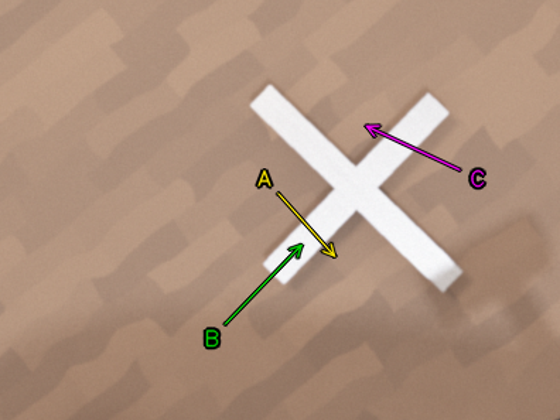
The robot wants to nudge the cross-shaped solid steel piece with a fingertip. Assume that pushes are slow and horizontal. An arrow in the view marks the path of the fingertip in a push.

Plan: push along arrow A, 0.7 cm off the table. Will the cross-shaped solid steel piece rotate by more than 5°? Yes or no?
Yes
